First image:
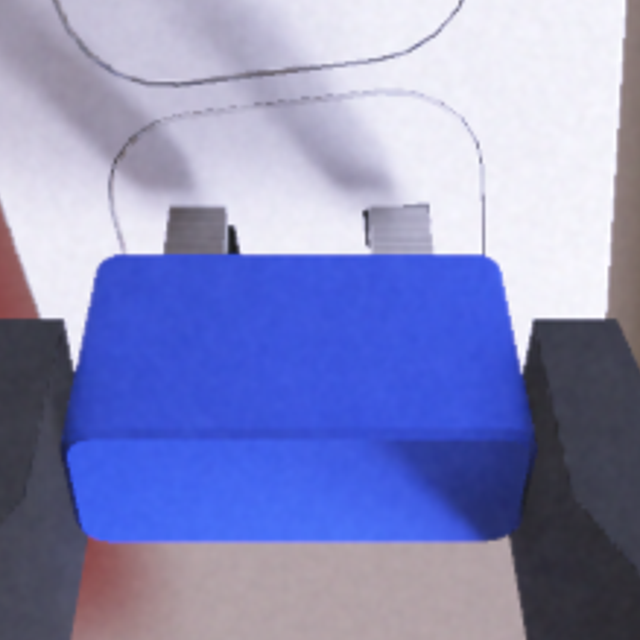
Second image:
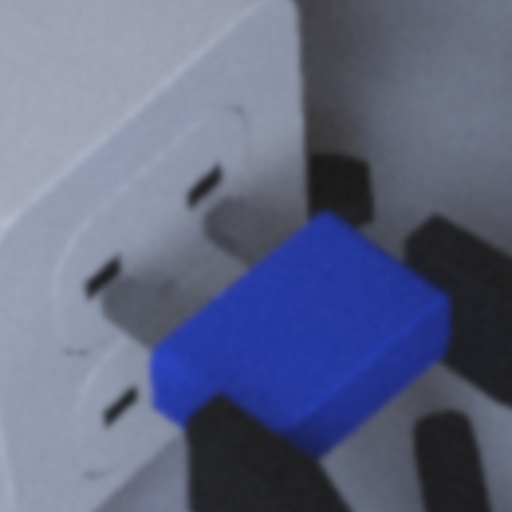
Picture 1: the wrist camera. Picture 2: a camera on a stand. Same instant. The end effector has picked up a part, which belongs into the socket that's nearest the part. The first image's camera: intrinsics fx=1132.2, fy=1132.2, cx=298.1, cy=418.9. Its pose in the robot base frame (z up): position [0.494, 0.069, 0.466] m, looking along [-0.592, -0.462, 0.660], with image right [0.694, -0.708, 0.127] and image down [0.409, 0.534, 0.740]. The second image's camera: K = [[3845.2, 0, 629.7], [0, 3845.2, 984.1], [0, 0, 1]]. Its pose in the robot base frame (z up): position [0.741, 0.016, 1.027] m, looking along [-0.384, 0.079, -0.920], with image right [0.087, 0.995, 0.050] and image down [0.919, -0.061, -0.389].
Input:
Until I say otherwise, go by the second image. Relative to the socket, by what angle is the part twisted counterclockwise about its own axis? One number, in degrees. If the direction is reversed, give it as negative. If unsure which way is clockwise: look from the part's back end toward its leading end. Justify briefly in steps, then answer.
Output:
Across its leading end, its midline runs from (98, 304) to (228, 202)
Matched to the socket, that would run from (99, 312) to (227, 194)
So it's rolled about 7° clockwise
Answer: -7

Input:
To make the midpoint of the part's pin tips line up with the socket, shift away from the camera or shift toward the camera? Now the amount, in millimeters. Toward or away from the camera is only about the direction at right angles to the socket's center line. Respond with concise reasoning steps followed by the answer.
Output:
The second image: leading end at (164, 253), socket at (154, 231)
The first image: leading end at (298, 218), socket at (301, 236)
Let g be the gap along the axis, d the offset away from the second image's camera, and s the offset downward in the second image
s ≈ 1.6 mm
In the second image it looks 3.1 mm out along the axis: 0.91 g + 0.42 d = 3.1
In the first image it looks -2.0 mm out along the axis: 0.54 g - 0.72 d - 0.43 s = -2.0
Solving: g = 1.9 mm, d = 3.3 mm
Answer: Toward, 3.3 mm

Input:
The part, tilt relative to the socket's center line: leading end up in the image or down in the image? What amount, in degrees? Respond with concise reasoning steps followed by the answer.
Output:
Leading end at (164, 253)
30 mm back along its center line: (311, 359)
If it were straight, that would be at (311, 368)
The difference has a component of 7.3 px up in the image
At about 6.73 px/mm, that's 7.3 / 6.73 = 1.1 mm
Its back end leans asin(1.1 / 30) = 2° that way, so its leading end points down in the image
Answer: Down, 2°

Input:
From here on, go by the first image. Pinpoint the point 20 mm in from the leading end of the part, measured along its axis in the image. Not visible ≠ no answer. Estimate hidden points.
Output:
(298, 338)

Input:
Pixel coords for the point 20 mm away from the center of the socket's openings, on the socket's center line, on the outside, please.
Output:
(302, 344)

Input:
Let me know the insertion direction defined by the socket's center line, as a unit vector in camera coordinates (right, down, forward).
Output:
[0.00, -0.67, 0.75]

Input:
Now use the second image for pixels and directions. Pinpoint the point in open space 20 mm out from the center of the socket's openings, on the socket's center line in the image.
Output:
(251, 308)

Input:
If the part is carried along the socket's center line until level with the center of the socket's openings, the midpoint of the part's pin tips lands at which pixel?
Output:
(154, 245)

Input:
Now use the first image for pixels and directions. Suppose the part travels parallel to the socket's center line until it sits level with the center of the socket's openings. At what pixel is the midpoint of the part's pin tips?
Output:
(298, 209)
